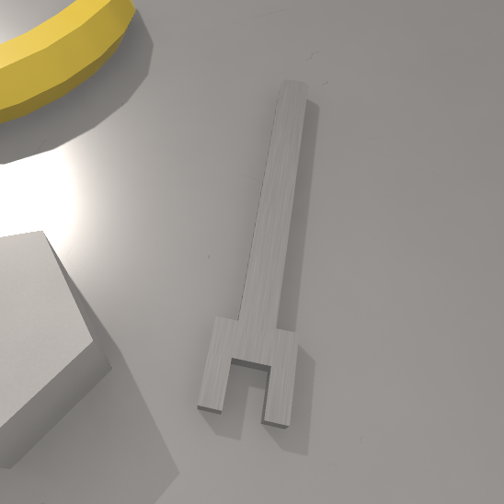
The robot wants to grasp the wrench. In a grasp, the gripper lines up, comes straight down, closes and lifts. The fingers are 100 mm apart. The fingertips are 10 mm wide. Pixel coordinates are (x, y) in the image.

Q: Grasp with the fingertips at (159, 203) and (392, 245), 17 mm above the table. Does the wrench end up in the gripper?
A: No.
